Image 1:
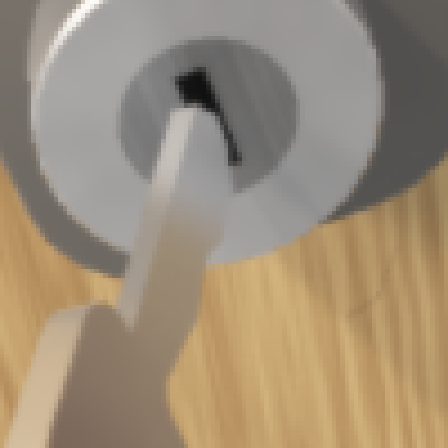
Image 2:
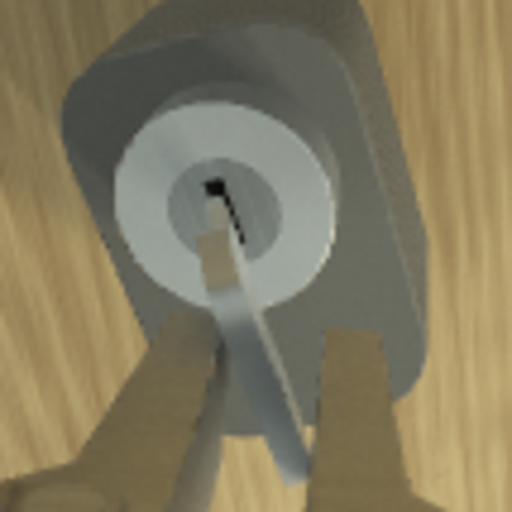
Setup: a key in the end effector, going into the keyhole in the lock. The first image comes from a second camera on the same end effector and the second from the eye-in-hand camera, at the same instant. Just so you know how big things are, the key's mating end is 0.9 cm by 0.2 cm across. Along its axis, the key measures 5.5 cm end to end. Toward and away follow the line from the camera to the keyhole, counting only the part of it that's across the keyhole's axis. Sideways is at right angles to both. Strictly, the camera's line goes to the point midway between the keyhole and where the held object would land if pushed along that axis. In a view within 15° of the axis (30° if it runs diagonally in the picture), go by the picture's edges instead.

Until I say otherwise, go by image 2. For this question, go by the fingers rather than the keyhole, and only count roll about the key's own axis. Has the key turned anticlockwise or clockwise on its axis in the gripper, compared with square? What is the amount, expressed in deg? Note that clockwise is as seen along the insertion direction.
anticlockwise, 23°
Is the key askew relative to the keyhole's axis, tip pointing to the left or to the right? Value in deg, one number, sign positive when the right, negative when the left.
-11
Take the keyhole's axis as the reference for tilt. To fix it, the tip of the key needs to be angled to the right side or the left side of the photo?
It needs to be angled to the right side.
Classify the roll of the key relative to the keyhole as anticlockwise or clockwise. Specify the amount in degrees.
anticlockwise, 1°
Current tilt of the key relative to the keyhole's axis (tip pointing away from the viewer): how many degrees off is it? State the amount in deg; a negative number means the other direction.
+9
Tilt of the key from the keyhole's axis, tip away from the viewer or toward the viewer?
away
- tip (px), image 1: (209,132)
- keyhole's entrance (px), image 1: (208,120)
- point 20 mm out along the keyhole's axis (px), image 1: (229,254)
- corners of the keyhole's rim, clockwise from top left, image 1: (173,78), (204,66), (242,161), (212,172)
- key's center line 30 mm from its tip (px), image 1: (146,369)
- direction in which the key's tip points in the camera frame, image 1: [0.19, -0.73, 0.66]
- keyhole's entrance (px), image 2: (224,213)
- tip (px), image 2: (222,218)
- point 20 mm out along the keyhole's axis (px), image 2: (196,275)
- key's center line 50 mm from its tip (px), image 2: (263,382)
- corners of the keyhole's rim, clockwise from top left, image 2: (202,181), (222,177), (246,244), (227,248)
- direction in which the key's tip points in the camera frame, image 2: [-0.26, -0.46, 0.85]
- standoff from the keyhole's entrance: 2 mm
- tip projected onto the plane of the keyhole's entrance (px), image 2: (225,213)
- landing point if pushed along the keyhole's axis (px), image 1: (207,120)
